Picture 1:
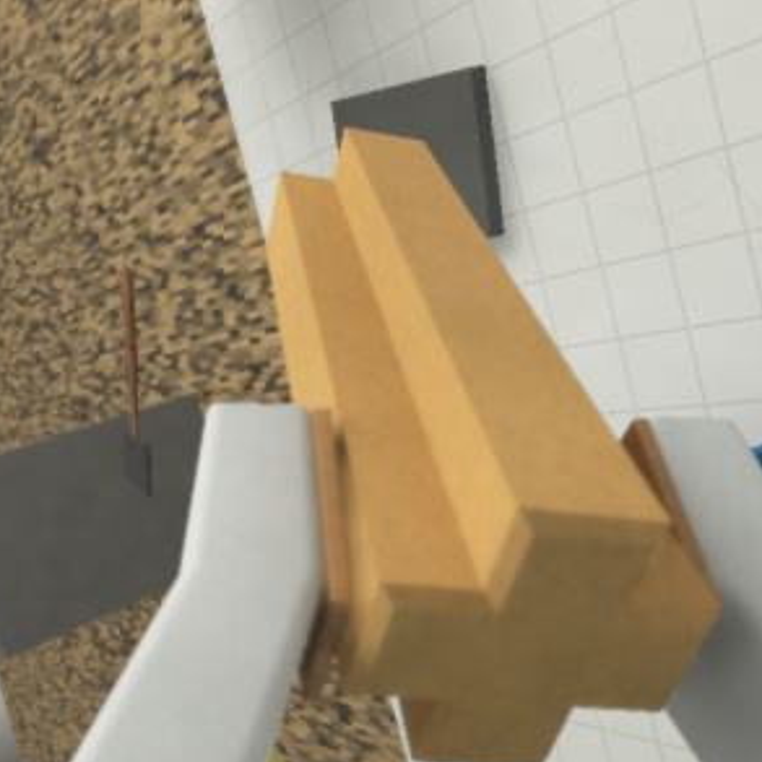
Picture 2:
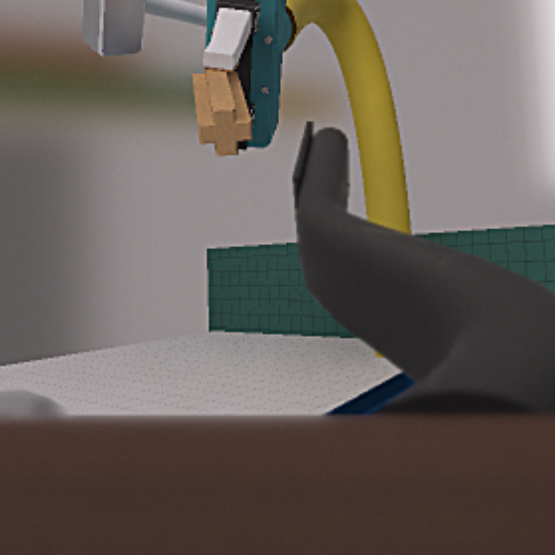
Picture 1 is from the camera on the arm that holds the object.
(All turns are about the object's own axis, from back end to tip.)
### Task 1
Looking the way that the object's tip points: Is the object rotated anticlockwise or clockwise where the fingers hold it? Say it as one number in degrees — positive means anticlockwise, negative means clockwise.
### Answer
-6

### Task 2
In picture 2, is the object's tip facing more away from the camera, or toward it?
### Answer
Toward

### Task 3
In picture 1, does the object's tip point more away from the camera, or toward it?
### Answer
Away

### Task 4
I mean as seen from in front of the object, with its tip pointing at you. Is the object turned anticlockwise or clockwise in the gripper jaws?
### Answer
Anticlockwise
